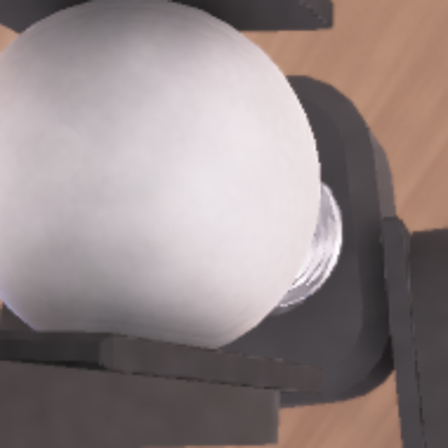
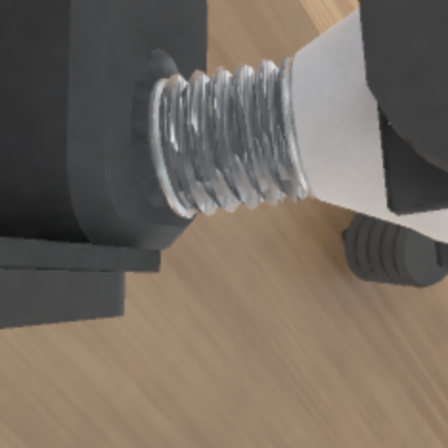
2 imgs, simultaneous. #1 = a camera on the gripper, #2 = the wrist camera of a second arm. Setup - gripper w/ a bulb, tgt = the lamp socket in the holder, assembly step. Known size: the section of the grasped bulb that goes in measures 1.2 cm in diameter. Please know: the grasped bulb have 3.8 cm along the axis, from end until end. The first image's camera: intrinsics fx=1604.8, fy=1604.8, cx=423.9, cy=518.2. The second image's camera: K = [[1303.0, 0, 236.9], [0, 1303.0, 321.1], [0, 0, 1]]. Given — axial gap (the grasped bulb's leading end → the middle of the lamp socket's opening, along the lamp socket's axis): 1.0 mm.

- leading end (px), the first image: (275, 236)
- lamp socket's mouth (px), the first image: (257, 237)
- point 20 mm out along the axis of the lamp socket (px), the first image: (202, 204)
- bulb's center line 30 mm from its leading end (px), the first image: (115, 175)
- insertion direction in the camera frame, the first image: [0.09, -0.06, 0.99]
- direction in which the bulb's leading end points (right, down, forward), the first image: [0.25, -0.04, 0.97]
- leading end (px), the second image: (170, 148)
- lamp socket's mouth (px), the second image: (160, 129)
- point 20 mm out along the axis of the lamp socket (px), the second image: (398, 128)
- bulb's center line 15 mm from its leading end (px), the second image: (347, 120)
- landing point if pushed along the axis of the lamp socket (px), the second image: (159, 148)
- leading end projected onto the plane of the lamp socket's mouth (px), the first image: (277, 237)
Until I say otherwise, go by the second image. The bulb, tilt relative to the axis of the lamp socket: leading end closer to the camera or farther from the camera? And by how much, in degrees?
closer, 3°
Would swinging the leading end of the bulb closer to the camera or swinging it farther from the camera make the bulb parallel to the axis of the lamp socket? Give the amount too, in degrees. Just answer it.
farther, 3°
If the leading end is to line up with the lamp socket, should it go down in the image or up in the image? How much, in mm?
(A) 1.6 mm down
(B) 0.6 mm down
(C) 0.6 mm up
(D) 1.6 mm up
D
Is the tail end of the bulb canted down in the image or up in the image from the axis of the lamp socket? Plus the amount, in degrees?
up, 9°
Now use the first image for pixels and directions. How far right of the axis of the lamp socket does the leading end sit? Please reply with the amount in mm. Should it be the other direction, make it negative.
1.7
